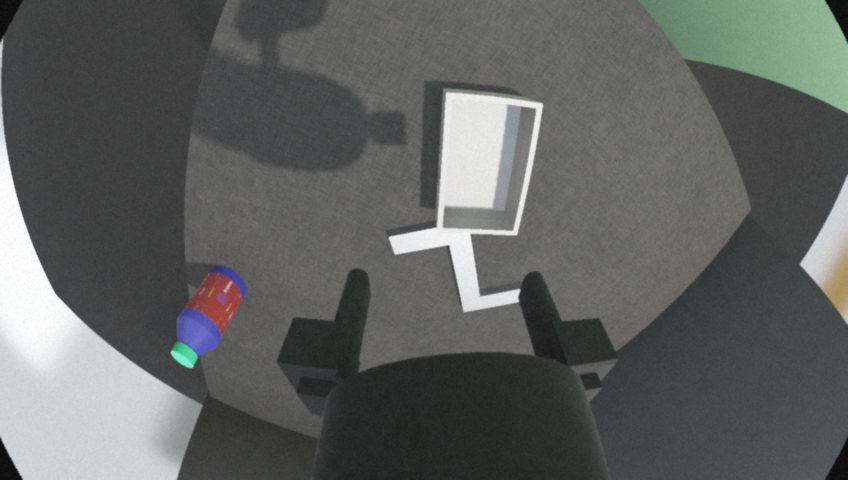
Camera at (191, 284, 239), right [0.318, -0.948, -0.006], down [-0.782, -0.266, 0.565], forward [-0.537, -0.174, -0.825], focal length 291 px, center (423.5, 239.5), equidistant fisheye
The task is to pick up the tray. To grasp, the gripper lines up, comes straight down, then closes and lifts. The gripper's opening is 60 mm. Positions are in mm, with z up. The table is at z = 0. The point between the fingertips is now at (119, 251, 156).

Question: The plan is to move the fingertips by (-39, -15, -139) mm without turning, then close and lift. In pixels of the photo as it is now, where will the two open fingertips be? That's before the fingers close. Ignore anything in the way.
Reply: (403, 209) and (471, 211)

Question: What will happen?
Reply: A finger hits the tray on the way in.

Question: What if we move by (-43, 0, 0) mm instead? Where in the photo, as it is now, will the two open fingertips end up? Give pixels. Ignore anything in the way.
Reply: (353, 343) and (475, 346)

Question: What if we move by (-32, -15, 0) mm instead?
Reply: (388, 338) and (512, 337)

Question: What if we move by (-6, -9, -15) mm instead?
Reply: (392, 275) and (522, 277)

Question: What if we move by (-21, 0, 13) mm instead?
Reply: (355, 341) and (501, 343)

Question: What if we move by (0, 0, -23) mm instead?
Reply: (378, 249) and (508, 252)

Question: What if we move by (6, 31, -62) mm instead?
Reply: (337, 185) and (446, 186)

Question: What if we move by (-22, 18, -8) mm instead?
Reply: (325, 294) and (457, 299)

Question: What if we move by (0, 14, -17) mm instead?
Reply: (345, 249) and (483, 252)
